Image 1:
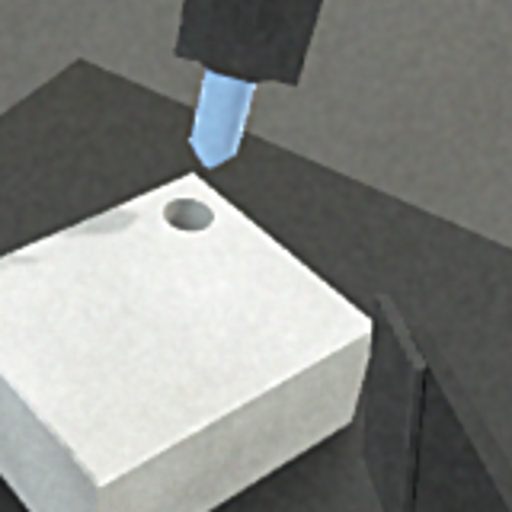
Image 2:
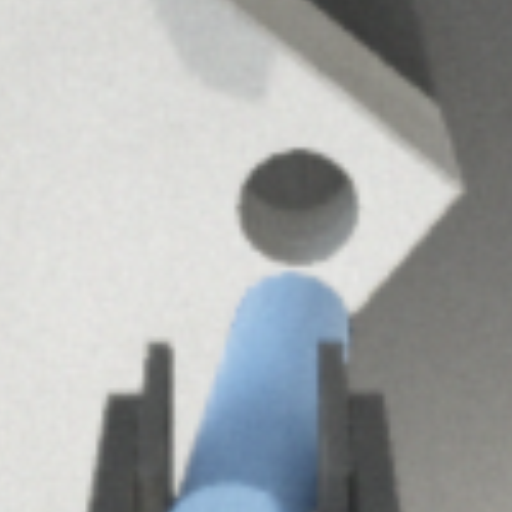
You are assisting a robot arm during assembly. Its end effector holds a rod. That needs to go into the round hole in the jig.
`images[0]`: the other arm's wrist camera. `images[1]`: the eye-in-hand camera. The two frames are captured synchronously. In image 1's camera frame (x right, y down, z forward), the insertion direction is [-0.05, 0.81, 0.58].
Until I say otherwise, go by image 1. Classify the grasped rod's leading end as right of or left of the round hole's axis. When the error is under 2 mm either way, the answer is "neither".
right

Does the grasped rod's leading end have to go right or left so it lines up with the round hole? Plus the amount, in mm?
left, 3.0 mm

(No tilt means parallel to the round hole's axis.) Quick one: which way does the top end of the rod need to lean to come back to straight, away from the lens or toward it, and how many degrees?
Away from the lens, 8°

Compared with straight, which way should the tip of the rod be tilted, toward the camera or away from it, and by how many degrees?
Toward the camera, 8°

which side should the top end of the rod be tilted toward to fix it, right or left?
left

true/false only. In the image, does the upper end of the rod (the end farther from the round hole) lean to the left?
false
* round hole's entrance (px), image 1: (188, 214)
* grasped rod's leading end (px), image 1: (209, 162)
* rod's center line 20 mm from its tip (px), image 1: (226, 93)
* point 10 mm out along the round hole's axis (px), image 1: (193, 178)
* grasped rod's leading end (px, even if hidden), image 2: (300, 296)
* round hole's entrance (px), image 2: (298, 208)
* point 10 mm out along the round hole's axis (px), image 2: (300, 243)
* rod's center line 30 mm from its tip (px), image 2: (255, 469)
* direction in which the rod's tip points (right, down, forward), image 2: [0.13, -0.29, 0.95]
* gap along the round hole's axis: 15.3 mm
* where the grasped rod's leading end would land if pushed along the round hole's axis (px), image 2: (297, 239)
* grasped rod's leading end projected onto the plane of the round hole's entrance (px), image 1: (201, 217)
